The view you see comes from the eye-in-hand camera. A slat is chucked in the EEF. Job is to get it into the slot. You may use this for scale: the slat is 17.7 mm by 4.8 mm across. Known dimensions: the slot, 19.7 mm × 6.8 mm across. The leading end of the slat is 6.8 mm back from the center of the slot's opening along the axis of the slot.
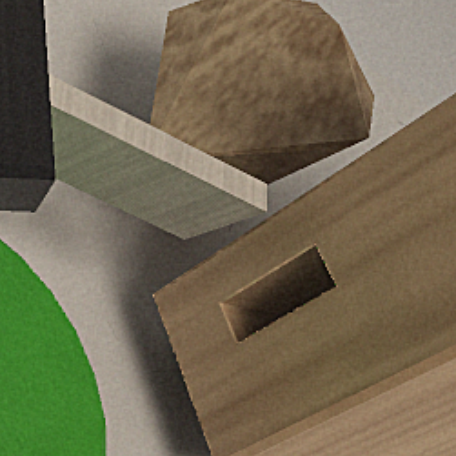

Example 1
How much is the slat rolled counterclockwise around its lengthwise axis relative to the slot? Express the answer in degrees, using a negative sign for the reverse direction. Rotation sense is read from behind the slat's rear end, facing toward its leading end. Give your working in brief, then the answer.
Across its leading end, its midline runs from (224, 226) to (225, 200)
Matched to the slot, that would run from (228, 225) to (222, 201)
So it's rolled about 17° clockwise
Answer: -17
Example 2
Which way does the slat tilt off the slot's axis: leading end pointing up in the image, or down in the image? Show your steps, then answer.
Leading end at (225, 213)
30 mm back along its center line: (74, 139)
If it were straight, that would be at (86, 179)
The difference has a component of 37.8 px up in the image
At about 6.63 px/mm, that's 37.8 / 6.63 = 5.7 mm
Its rear end leans asin(5.7 / 30) = 11° that way, so its leading end points down in the image
Answer: Down
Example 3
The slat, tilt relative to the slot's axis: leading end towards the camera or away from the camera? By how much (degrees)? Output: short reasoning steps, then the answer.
Leading end at (225, 213)
30 mm back along its center line: (74, 139)
If it were straight, that would be at (86, 179)
The difference has a component of 24.1 px away from the camera
At about 4.59 px/mm, that's 24.1 / 4.59 = 5.3 mm
Its rear end leans asin(5.3 / 30) = 10° that way, so its leading end points towards the camera
Answer: 10 deg towards
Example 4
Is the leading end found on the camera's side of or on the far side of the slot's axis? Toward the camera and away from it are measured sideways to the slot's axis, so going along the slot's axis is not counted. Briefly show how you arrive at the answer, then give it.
Leading end at (225, 213), slot at (274, 294)
Gap along the axis ≈ 6.8 mm
Pushed straight in, it lands at (253, 220)
Its miss has a component of 32.6 px away from the camera
Scale that way ≈ 5.39 px/mm
Offset = 32.6 / 5.39 = 6.0 mm
Answer: Far side
